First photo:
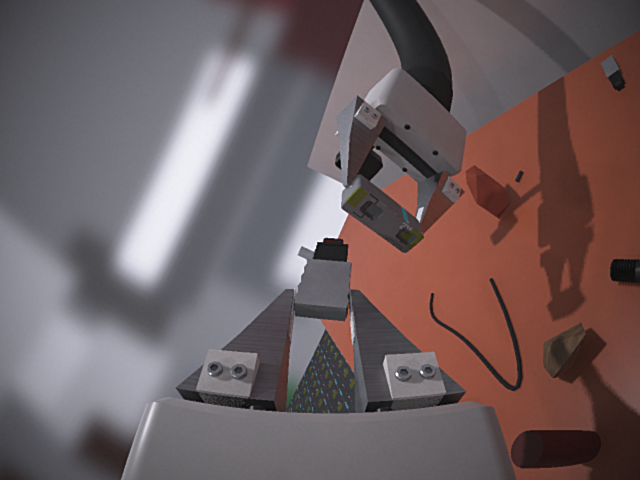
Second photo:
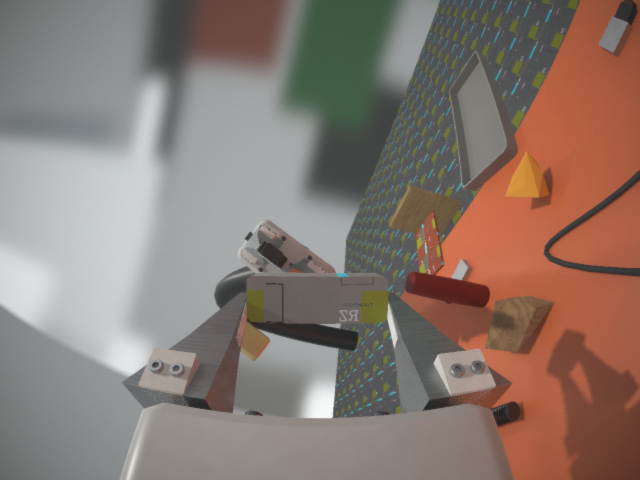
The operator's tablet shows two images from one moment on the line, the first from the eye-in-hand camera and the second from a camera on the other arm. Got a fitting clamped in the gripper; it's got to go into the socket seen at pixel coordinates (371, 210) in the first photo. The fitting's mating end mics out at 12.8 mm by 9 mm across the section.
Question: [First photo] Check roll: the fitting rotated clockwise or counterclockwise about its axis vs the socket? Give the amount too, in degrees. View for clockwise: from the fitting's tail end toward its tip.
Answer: 36° counterclockwise

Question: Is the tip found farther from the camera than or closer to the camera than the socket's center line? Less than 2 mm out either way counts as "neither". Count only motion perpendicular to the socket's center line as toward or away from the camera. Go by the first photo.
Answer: farther

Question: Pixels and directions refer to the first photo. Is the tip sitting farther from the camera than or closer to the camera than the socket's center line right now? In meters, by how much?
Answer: 0.0075 m farther

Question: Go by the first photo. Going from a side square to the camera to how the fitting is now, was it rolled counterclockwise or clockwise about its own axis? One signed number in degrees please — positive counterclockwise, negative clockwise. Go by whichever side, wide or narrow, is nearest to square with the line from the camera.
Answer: 7

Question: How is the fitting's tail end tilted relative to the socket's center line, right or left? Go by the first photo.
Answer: left

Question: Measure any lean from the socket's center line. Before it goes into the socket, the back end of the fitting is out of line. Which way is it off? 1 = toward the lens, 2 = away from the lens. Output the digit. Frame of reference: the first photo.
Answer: 1

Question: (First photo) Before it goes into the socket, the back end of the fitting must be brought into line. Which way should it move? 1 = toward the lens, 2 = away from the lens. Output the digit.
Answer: 2
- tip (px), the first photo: (333, 244)
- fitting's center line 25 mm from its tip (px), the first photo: (329, 265)
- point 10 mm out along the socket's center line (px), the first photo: (372, 218)
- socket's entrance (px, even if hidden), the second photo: (290, 295)
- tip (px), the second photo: (272, 253)
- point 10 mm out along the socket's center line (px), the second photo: (292, 293)
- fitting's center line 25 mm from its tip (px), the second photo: (273, 256)
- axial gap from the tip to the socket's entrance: 0.0280 m
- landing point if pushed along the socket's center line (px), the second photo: (263, 254)
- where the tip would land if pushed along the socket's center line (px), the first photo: (335, 220)
